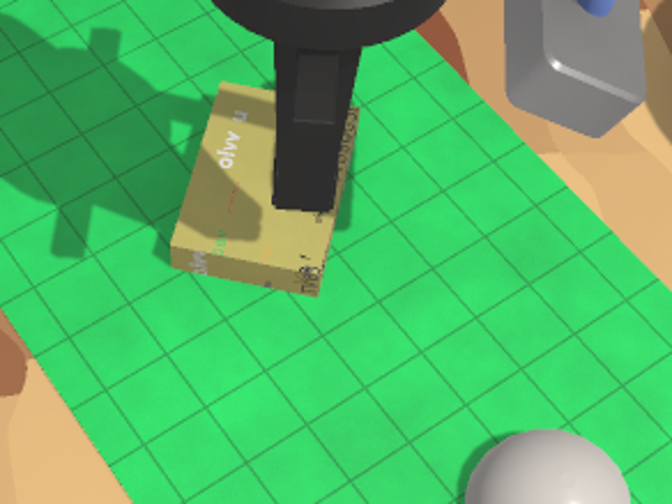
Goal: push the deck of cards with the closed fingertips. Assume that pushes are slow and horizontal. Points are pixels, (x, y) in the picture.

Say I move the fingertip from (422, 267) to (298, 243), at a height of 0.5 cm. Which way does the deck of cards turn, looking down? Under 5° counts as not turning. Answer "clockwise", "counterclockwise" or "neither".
clockwise
